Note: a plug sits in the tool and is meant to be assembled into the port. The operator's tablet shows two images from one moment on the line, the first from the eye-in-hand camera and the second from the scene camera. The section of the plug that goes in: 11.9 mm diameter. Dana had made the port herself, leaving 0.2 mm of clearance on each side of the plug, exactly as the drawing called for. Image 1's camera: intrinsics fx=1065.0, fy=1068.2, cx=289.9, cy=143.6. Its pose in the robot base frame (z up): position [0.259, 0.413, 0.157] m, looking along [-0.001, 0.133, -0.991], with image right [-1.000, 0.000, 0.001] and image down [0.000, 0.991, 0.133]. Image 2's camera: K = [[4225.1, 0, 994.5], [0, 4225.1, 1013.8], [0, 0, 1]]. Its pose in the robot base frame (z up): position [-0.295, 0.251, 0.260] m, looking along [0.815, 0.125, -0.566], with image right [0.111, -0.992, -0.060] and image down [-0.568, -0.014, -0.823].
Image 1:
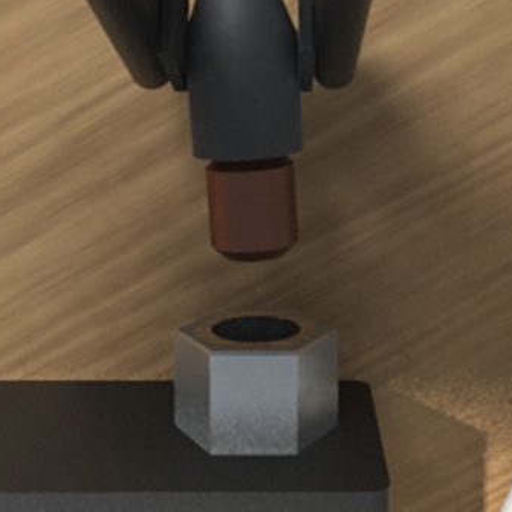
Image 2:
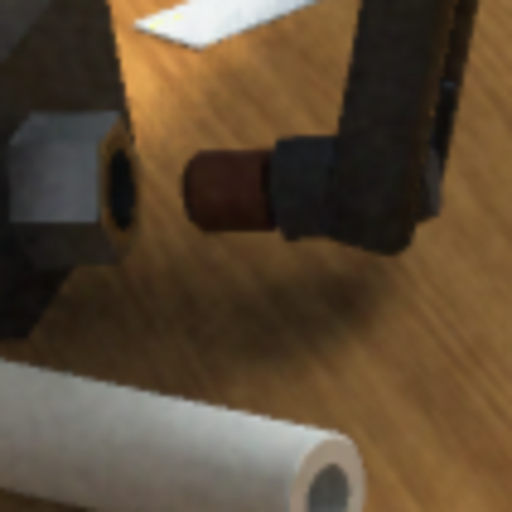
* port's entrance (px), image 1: (255, 329)
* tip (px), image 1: (255, 254)
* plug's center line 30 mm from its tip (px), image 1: (240, 30)
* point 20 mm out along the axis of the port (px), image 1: (255, 183)
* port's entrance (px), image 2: (121, 189)
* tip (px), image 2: (189, 192)
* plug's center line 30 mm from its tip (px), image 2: (391, 184)
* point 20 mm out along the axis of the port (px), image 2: (253, 187)
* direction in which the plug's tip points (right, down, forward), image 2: [-1.00, 0.03, 0.08]
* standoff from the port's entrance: 1.0 cm
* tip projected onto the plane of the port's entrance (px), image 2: (121, 193)
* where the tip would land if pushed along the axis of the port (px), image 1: (256, 327)

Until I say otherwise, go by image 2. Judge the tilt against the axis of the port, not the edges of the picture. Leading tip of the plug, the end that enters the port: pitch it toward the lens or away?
Away

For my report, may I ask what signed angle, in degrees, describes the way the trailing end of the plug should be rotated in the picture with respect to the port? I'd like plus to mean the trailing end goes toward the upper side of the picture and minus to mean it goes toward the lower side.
-2°

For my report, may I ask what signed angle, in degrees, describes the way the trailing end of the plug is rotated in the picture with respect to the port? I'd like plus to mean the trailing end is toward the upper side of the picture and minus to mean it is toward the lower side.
+2°
